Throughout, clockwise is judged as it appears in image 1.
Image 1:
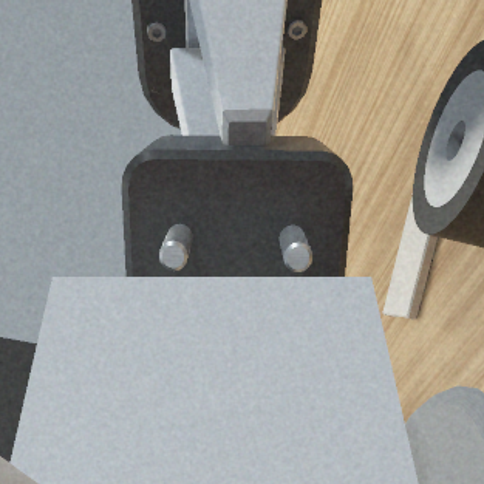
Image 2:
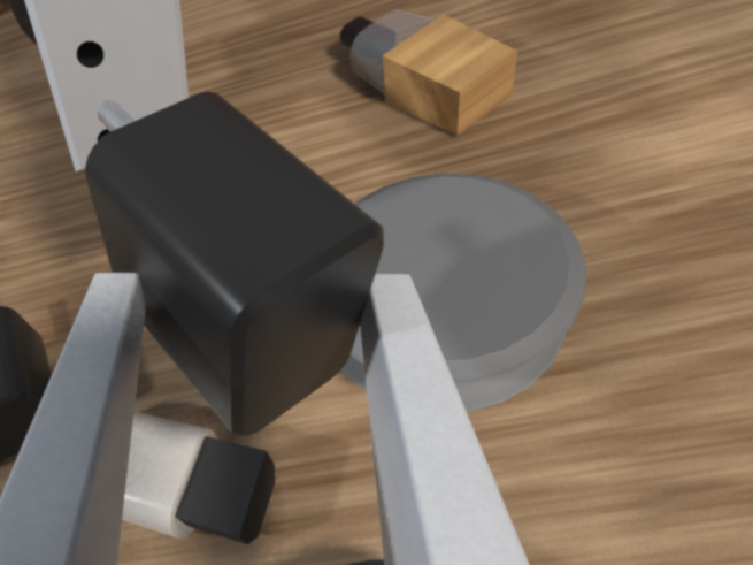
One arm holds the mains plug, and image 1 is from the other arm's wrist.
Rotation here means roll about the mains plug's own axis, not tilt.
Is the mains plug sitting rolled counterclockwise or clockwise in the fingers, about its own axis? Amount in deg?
Counterclockwise, 1.3 deg
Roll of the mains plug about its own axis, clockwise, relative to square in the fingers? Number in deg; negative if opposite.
-1.3
